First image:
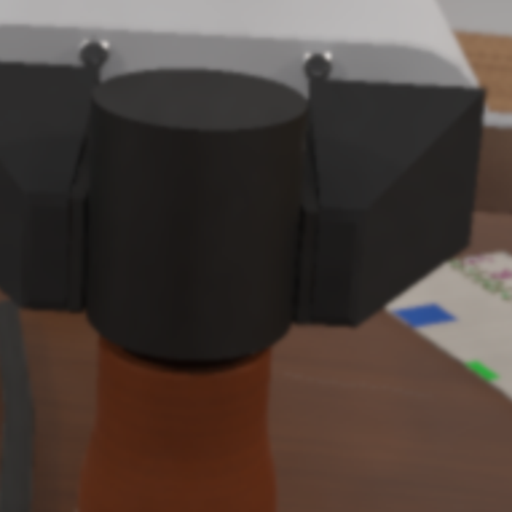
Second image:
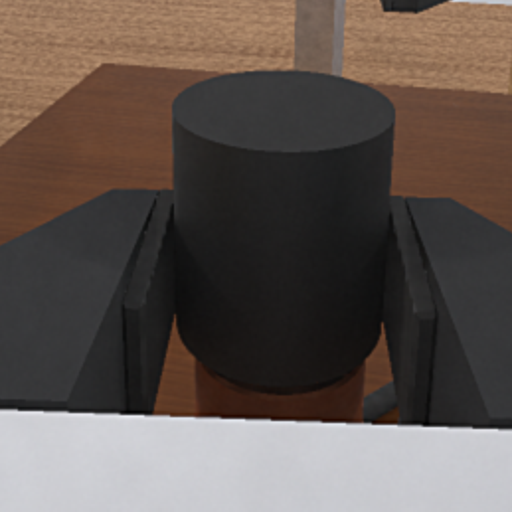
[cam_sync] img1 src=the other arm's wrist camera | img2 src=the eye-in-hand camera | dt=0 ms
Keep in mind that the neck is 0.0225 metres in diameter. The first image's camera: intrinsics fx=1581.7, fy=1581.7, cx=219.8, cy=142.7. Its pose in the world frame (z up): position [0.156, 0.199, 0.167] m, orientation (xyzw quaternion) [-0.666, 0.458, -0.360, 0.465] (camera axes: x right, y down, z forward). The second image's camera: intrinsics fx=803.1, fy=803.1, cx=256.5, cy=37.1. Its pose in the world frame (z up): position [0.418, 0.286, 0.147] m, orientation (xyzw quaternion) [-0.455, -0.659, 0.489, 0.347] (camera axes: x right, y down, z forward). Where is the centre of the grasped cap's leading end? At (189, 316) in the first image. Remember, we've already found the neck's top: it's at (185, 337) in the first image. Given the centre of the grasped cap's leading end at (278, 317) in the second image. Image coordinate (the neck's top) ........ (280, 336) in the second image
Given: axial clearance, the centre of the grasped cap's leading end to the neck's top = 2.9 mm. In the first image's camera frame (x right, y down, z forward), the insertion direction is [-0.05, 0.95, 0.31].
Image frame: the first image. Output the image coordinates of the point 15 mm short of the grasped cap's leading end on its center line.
(194, 207)
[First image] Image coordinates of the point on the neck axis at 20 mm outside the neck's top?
(193, 191)
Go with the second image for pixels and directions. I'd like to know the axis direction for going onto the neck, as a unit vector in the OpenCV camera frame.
[-0.01, 0.96, 0.28]
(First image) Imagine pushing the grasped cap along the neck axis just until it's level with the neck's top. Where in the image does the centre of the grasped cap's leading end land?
(188, 337)
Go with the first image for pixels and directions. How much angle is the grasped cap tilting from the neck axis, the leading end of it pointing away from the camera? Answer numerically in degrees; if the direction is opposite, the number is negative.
0
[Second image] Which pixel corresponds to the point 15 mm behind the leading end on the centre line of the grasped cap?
(280, 213)
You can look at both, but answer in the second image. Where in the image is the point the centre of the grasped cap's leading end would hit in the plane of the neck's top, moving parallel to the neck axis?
(278, 336)
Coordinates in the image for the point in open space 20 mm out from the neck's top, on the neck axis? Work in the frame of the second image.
(283, 198)
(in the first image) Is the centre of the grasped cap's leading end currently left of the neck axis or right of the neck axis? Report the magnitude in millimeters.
0 mm
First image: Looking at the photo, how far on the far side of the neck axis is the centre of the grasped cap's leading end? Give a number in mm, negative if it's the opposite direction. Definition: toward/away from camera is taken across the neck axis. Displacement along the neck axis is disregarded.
0
